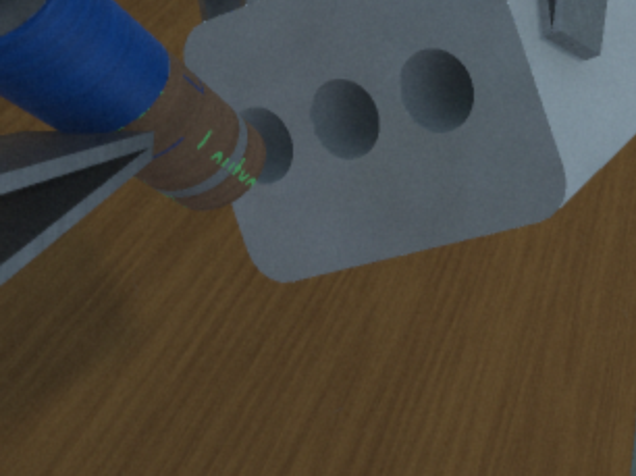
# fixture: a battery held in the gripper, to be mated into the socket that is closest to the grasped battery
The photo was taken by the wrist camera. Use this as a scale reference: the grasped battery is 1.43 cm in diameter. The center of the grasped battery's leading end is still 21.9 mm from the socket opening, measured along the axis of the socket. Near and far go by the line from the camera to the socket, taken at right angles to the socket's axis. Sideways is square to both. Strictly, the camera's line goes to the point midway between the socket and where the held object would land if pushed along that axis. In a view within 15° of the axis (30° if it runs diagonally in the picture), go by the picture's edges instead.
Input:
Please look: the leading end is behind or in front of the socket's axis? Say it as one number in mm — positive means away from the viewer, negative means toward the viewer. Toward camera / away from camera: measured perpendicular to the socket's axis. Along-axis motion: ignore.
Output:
+5.7
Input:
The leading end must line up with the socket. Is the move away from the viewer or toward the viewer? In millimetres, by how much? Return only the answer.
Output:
Toward, 5.7 mm
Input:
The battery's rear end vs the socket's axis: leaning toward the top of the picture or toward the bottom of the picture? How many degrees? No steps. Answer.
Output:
Up, 30 deg
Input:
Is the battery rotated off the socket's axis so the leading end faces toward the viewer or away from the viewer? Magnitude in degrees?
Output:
Away, 32 deg
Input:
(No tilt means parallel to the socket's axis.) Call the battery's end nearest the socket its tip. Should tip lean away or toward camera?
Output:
toward
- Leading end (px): (218,165)
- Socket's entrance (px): (344,119)
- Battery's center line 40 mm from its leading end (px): (50,39)
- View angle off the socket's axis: 42 deg
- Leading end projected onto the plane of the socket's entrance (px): (318,125)
